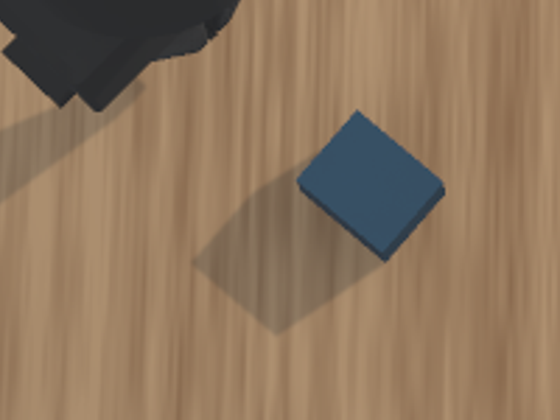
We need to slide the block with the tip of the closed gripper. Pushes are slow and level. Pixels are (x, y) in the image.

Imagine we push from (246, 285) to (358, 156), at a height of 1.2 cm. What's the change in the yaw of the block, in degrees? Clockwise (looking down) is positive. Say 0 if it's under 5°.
49
